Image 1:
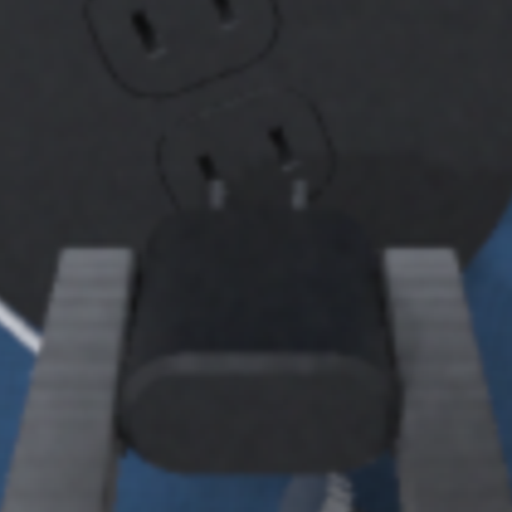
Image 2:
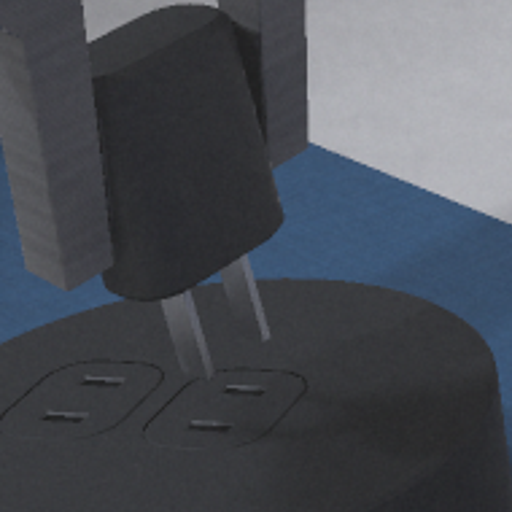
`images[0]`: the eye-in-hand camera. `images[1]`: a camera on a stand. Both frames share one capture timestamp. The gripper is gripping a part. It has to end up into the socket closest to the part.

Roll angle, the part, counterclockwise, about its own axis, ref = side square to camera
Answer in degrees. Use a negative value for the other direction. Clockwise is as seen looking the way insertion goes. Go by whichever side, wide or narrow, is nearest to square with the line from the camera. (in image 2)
36
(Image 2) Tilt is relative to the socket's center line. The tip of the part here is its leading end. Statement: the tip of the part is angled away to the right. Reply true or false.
true
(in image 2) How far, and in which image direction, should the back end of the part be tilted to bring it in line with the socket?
5° to the right
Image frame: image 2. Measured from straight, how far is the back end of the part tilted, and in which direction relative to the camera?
2°, toward the camera
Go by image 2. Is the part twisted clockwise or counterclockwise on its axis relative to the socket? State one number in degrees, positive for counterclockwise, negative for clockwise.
-21
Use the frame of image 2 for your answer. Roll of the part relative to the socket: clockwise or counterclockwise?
clockwise
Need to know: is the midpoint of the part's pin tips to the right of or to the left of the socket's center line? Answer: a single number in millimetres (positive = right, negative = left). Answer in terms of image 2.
2
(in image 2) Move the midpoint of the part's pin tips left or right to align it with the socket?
left
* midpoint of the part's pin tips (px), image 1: (258, 195)
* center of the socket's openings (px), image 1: (246, 161)
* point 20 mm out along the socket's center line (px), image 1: (256, 223)
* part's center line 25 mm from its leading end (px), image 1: (258, 277)
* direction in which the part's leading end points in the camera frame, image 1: [0.00, -0.48, 0.88]
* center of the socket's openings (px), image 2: (226, 408)
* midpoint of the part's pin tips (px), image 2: (227, 356)
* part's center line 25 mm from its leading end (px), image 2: (188, 224)
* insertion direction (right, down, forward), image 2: [0.05, 0.91, 0.40]
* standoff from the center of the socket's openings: 10 mm
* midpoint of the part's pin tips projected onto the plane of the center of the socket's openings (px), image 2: (236, 406)
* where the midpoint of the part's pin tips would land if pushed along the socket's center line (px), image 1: (253, 168)
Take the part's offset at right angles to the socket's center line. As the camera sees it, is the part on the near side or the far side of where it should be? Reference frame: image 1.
the far side
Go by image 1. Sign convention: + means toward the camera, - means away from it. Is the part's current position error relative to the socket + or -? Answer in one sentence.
The error is -.
